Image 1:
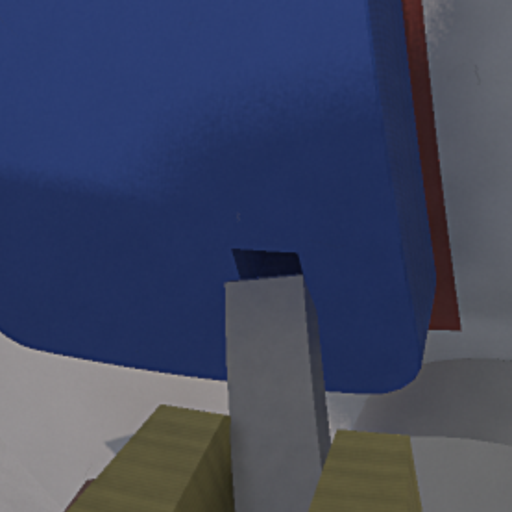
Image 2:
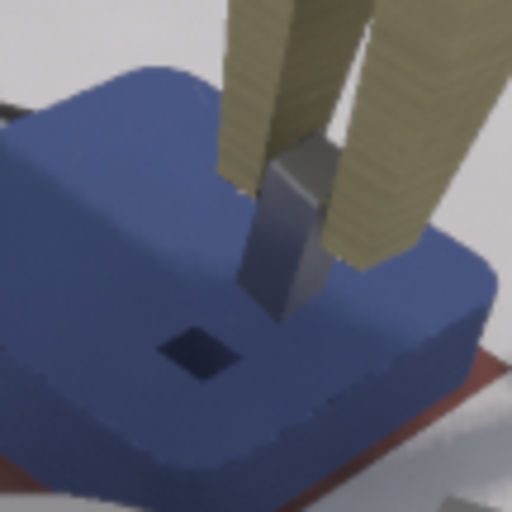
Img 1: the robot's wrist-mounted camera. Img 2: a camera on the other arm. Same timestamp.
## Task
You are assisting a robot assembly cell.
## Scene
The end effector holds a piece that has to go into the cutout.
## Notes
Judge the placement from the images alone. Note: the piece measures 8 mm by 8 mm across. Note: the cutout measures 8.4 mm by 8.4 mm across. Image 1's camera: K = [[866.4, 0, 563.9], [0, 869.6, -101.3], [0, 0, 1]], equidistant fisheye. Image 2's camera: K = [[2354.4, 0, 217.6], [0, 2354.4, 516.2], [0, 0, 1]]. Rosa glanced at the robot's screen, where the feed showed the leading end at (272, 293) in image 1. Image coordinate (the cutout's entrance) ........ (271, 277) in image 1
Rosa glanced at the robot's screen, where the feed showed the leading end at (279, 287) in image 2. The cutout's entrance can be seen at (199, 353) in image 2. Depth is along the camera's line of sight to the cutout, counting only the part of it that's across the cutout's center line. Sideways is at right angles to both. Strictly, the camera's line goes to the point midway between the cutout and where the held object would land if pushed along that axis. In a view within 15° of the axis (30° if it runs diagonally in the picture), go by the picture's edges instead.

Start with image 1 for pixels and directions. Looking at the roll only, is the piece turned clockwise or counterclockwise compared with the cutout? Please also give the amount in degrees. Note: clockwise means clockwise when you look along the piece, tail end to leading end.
clockwise, 2°
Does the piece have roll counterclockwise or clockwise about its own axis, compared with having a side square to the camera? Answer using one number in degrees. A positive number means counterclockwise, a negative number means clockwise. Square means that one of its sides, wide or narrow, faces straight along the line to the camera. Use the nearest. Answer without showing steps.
11
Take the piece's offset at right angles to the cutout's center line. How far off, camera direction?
9 mm too close to the camera.
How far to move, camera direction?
9 mm away from the camera.
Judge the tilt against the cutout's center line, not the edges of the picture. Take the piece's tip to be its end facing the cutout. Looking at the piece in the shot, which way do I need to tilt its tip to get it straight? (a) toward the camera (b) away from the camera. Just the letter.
b
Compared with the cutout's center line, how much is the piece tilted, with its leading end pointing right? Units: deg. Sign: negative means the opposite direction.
-21
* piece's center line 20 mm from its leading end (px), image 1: (285, 475)
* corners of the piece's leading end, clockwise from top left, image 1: (231, 280), (297, 273), (310, 305), (247, 311)
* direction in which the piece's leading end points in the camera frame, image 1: [-0.24, -0.58, 0.78]
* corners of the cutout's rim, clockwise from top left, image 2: (154, 348), (196, 324), (244, 358), (203, 382)
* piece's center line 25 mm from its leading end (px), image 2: (312, 183)
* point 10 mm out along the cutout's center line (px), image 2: (214, 291)
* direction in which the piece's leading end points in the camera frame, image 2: [-0.13, 0.40, 0.91]
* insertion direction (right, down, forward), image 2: [-0.20, 0.73, 0.65]
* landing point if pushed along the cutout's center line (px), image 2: (261, 351)
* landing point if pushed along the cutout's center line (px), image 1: (297, 233)
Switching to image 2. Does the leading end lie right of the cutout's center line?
yes
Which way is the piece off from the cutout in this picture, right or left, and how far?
Right, 8 mm
